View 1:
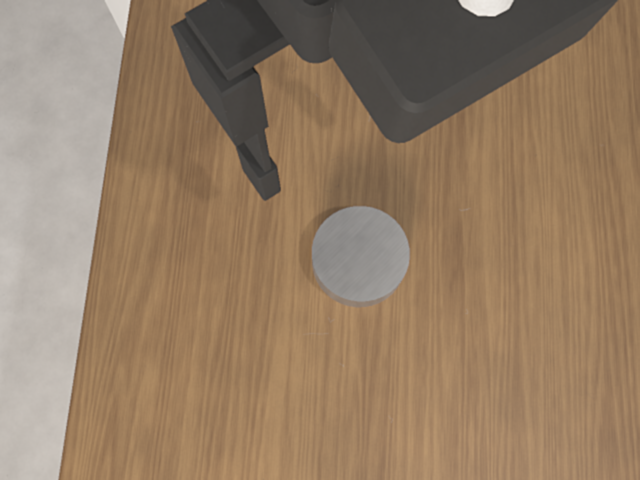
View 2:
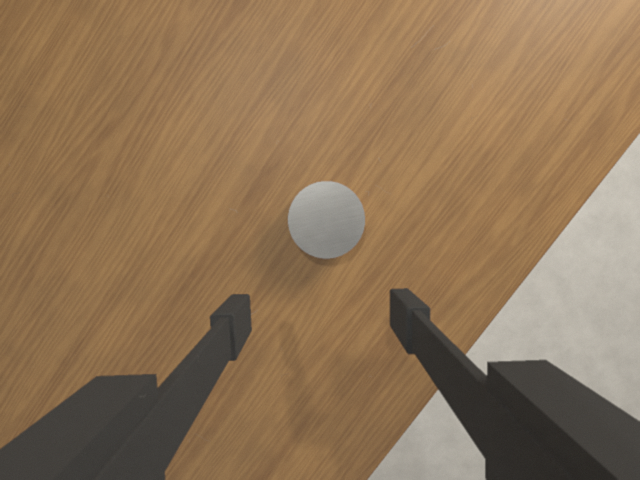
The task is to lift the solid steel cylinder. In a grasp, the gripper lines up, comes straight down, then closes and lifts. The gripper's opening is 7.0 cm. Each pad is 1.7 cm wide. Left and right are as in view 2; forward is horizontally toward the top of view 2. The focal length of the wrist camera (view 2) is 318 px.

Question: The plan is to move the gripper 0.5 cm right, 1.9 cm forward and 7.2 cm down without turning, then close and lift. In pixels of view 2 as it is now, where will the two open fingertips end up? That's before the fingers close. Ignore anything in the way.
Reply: (277, 255) and (374, 252)

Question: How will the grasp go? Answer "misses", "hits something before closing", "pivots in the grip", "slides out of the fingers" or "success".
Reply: misses

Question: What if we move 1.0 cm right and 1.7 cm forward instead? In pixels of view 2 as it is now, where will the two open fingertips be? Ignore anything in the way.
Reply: (270, 279) and (410, 274)

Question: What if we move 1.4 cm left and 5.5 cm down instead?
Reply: (246, 286) and (349, 283)

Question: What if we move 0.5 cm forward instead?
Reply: (251, 304) and (389, 299)

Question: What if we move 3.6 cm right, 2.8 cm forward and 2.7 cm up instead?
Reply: (323, 267) and (491, 262)

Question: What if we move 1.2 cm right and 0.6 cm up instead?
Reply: (273, 317) and (416, 312)

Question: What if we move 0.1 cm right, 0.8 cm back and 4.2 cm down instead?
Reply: (265, 303) and (374, 300)

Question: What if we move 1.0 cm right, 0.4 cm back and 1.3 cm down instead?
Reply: (274, 312) and (401, 308)

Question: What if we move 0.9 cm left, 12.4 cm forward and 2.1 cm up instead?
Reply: (212, 28) and (386, 23)
